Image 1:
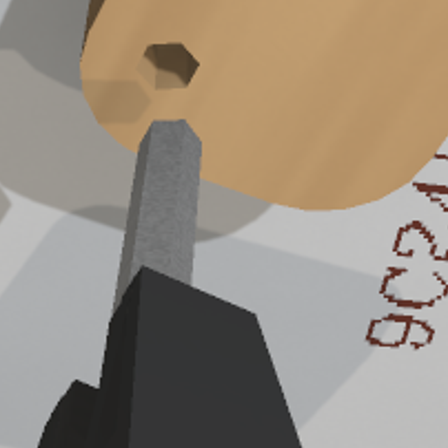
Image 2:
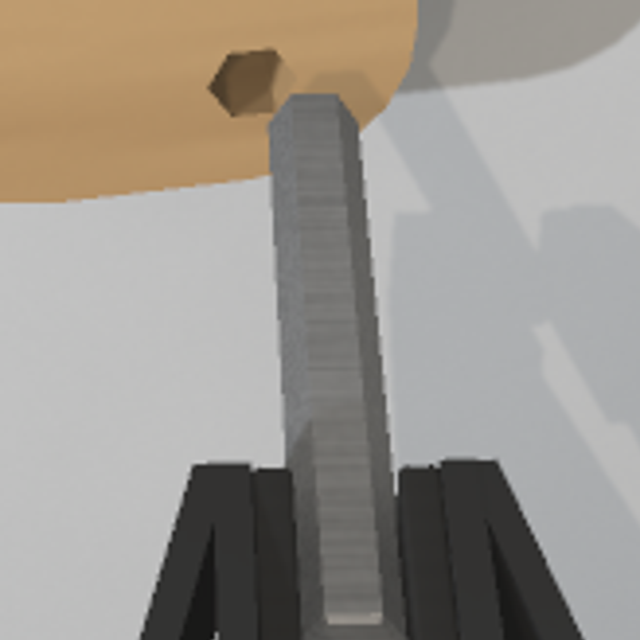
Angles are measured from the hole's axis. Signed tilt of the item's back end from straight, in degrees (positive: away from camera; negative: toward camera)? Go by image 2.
+3.8°
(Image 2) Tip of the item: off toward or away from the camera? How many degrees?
Toward, 3.8°
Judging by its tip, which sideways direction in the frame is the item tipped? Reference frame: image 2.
Right
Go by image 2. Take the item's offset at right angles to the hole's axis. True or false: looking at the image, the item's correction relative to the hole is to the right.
False
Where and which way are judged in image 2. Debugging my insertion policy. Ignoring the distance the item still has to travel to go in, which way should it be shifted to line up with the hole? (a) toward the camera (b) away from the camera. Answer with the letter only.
b
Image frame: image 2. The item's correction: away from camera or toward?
Away from the camera.
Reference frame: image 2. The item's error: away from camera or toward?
Toward the camera.
